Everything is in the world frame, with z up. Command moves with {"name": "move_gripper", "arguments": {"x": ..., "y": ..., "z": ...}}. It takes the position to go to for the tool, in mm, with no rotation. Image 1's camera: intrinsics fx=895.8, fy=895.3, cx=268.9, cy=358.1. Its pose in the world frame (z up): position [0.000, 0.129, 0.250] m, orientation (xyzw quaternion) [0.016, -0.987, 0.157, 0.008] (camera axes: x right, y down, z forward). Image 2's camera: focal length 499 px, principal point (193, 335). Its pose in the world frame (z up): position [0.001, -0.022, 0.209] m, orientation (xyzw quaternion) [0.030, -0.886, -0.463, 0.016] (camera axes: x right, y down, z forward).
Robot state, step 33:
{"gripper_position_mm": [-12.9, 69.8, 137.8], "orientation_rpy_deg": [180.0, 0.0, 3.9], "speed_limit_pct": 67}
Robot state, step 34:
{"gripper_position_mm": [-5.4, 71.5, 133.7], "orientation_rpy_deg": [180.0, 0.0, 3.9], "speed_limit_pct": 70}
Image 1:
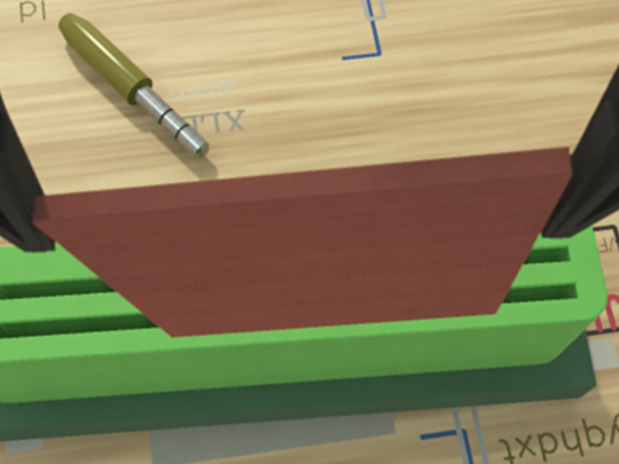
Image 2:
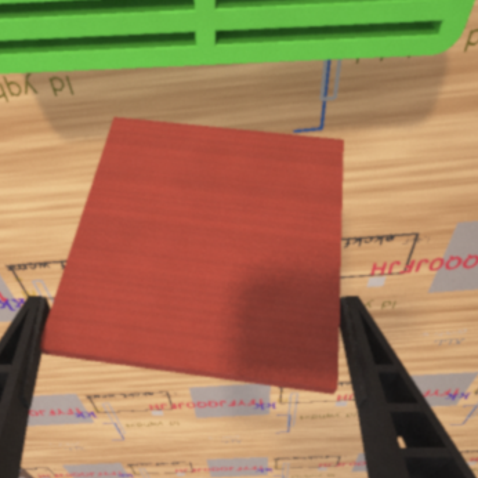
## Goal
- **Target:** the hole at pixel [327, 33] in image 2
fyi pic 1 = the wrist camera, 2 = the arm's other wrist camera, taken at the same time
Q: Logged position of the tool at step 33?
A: [-12.9, 69.8, 137.8]
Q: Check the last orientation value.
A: [180.0, 0.0, 3.9]
